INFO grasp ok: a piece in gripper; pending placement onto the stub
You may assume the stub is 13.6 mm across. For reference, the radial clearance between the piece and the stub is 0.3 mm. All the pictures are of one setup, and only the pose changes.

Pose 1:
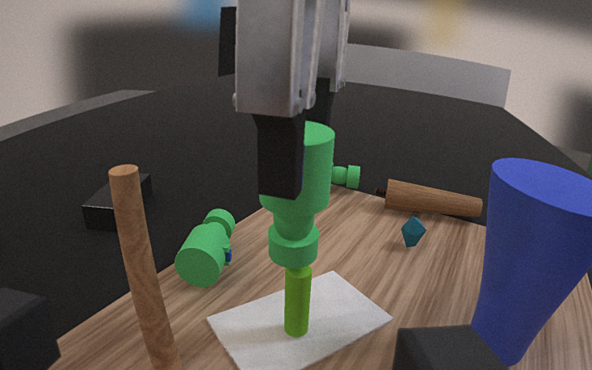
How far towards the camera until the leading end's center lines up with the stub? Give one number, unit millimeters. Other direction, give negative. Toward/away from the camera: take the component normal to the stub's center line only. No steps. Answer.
0.8

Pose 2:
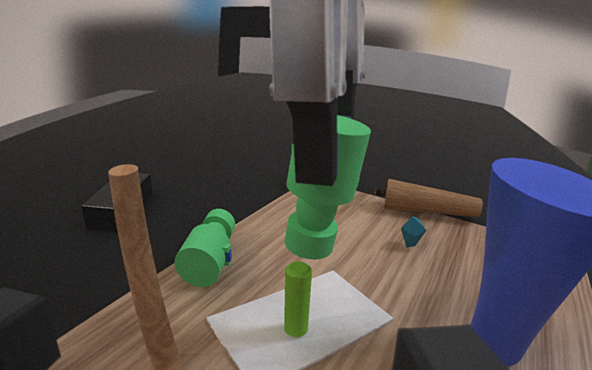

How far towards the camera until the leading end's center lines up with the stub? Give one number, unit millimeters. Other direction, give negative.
2.9

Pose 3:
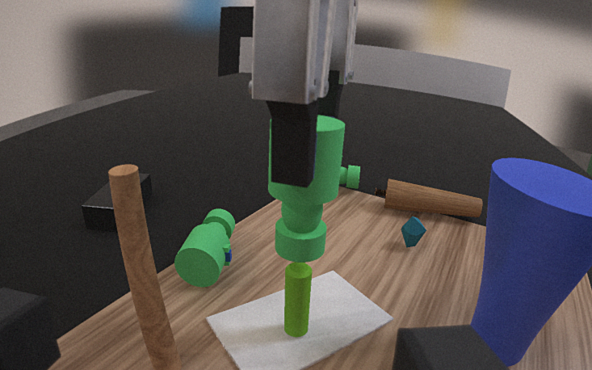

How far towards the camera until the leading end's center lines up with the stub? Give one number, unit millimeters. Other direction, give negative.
0.0
